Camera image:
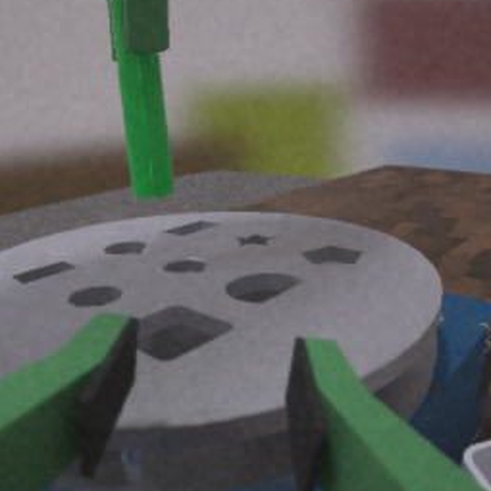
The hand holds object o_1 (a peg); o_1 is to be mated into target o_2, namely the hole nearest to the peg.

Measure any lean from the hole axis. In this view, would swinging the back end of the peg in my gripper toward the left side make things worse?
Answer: Yes
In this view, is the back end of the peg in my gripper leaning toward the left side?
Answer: Yes
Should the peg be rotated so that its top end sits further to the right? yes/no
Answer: yes
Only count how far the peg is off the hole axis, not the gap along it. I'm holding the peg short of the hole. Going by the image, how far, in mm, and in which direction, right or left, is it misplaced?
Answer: 9.2 mm, left
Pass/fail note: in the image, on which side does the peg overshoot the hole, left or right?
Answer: Left
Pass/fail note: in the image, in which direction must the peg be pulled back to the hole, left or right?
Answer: Right
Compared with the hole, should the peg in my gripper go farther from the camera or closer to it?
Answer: It should go farther from the camera.
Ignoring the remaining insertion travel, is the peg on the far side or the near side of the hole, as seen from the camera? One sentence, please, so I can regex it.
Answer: It is on the near side.
